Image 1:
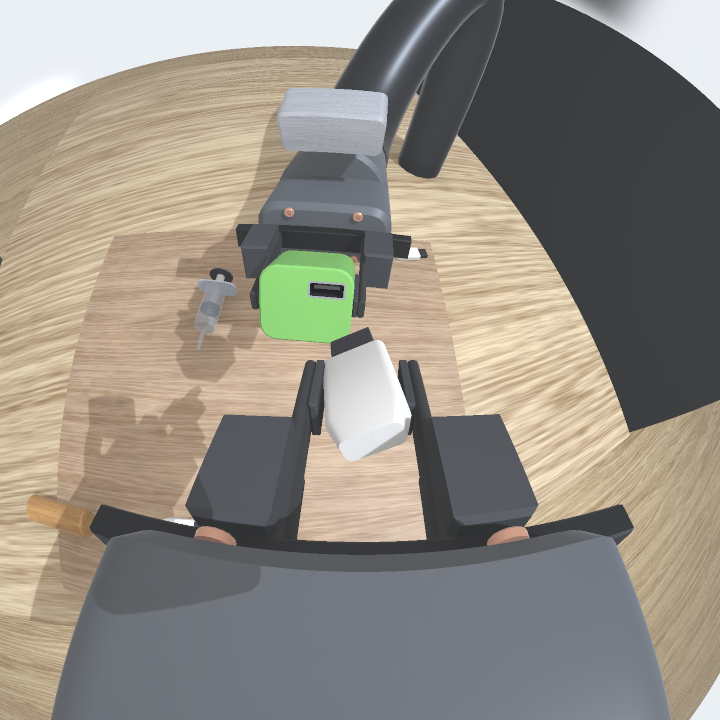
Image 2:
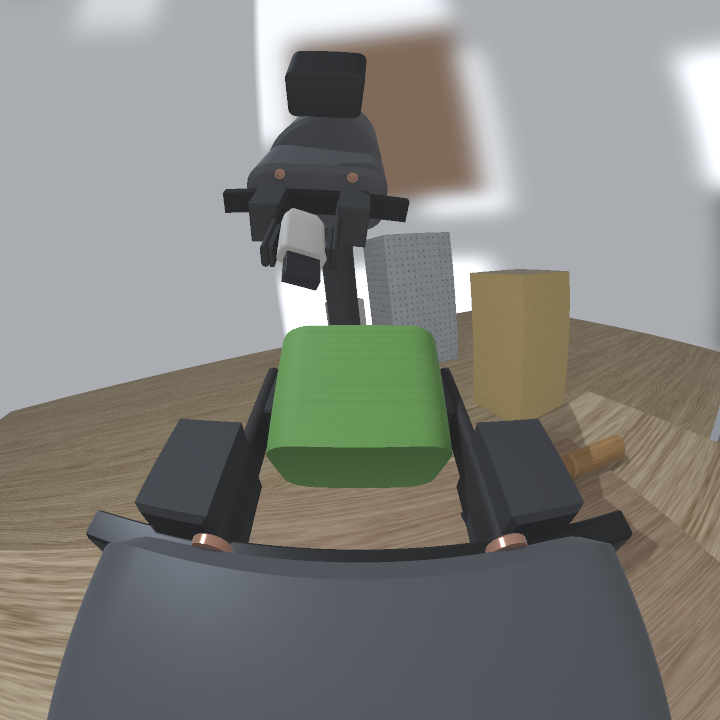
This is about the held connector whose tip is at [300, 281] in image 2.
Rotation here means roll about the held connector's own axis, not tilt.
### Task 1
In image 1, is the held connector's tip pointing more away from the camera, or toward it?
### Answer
away
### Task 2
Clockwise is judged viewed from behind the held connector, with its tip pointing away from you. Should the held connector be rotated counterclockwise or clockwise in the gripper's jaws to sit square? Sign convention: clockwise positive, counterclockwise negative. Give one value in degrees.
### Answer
21
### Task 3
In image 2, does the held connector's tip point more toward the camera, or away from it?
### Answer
toward
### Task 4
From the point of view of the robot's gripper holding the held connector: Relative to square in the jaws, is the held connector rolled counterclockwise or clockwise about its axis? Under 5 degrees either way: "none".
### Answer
counterclockwise
